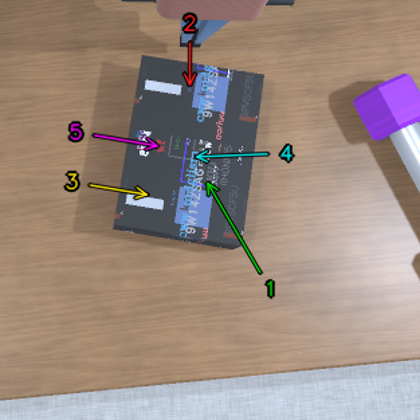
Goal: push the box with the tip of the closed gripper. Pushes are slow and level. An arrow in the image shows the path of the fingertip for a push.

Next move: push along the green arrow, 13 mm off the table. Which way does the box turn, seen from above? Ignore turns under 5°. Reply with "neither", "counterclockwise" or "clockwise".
clockwise
